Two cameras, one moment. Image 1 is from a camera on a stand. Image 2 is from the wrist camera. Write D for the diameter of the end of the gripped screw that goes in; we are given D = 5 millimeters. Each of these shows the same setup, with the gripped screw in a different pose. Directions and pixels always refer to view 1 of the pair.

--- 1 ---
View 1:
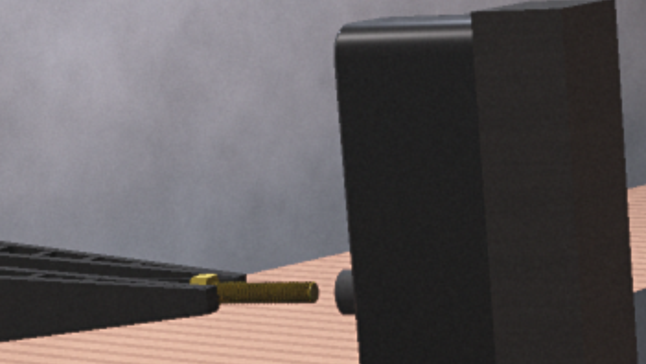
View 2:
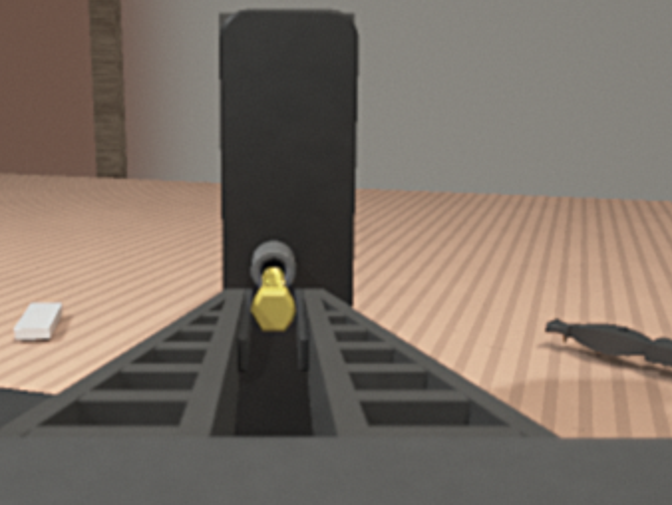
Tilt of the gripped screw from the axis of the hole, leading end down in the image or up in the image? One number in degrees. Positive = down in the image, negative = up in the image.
0.0

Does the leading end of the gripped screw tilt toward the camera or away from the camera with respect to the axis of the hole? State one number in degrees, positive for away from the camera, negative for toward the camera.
0.0

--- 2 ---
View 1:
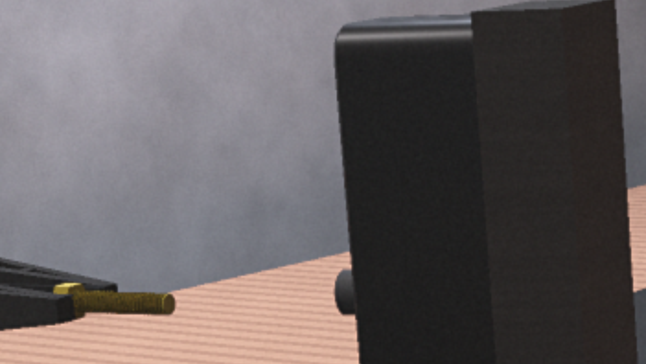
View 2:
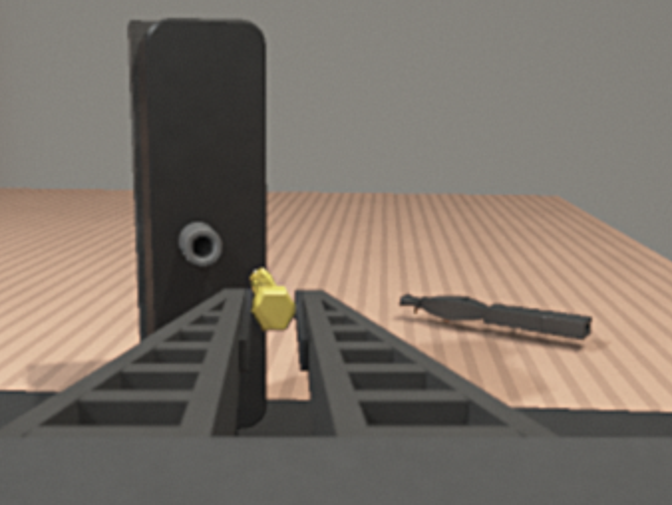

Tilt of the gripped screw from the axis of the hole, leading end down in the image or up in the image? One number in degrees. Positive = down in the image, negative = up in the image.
1.5

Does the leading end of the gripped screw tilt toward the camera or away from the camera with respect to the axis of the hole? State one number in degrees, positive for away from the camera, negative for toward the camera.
-6.5
